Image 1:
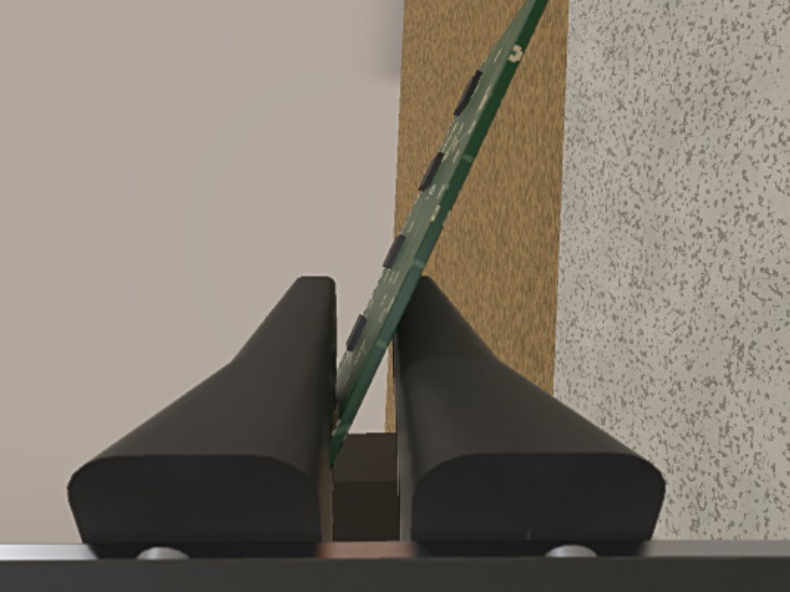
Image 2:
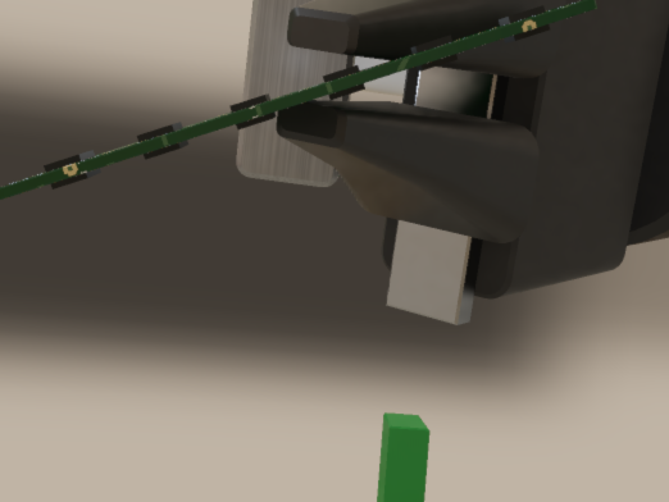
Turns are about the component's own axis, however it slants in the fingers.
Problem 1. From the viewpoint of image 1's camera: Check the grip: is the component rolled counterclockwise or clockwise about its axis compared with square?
clockwise
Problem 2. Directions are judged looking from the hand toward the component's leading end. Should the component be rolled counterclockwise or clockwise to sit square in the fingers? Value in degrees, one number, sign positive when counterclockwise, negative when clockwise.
26
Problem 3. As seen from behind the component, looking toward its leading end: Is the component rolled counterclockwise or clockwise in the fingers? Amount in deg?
clockwise, 26 degrees
